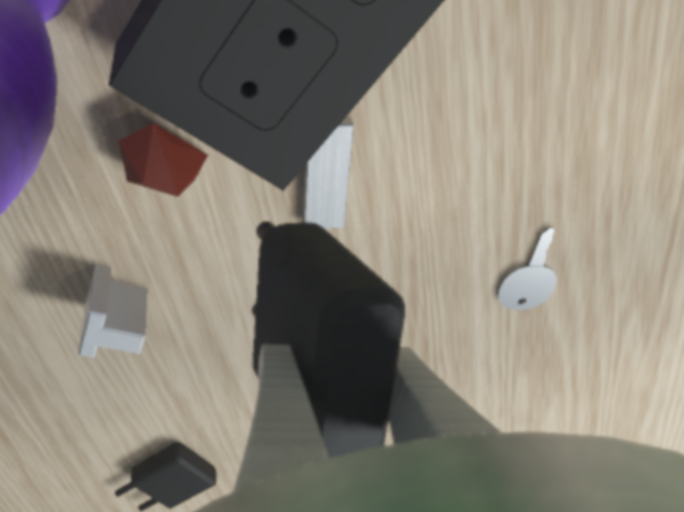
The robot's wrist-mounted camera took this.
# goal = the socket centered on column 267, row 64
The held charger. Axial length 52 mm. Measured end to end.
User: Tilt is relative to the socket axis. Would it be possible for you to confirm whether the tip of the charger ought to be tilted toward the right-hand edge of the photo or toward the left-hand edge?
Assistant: It ought to be tilted toward the right-hand edge.
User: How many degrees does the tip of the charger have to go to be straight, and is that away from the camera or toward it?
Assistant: 11°, toward the camera
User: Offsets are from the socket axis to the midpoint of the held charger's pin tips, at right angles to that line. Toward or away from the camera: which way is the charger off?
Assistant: Away from the camera
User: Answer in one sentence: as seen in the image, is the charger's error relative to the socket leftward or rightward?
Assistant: Its error is leftward.
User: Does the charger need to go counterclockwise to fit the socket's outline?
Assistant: No
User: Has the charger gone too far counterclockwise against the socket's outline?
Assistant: Yes
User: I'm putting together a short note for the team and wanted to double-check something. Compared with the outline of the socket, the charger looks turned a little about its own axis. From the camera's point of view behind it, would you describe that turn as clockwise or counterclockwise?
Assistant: Counterclockwise
